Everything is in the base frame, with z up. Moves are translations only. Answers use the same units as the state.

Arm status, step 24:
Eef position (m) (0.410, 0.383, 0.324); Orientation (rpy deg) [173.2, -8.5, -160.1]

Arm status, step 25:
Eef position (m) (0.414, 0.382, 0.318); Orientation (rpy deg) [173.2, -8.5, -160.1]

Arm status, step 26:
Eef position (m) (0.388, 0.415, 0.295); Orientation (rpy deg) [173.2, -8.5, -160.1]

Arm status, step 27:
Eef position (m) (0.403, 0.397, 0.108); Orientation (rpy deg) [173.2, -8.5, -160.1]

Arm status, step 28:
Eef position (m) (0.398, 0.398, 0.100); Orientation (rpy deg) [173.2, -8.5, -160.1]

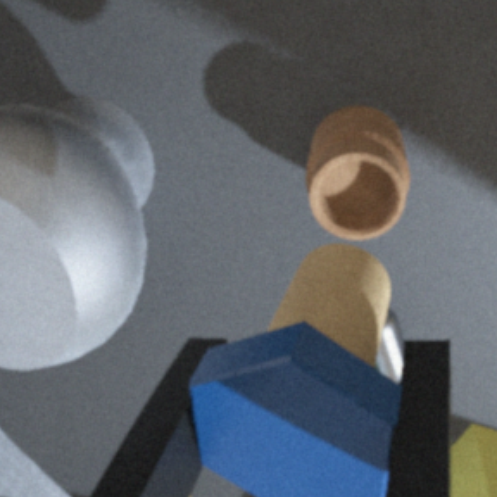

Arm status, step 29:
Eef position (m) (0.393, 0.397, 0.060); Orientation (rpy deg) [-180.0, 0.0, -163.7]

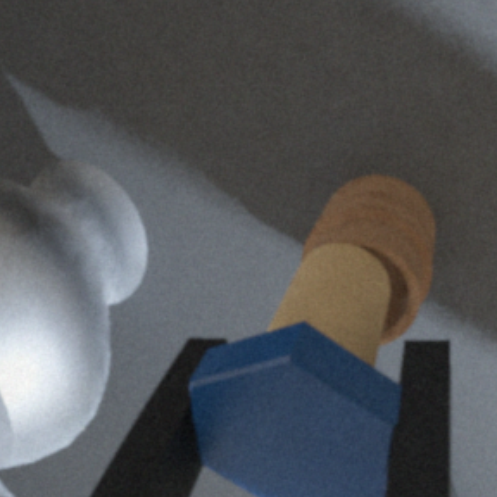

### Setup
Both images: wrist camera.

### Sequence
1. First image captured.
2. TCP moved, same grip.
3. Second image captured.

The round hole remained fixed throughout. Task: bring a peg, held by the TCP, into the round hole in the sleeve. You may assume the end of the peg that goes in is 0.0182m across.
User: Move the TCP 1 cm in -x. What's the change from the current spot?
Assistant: (-0.010, 0.000, 0.000)
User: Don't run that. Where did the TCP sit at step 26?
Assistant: (0.388, 0.415, 0.295)
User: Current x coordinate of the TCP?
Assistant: 0.393 m
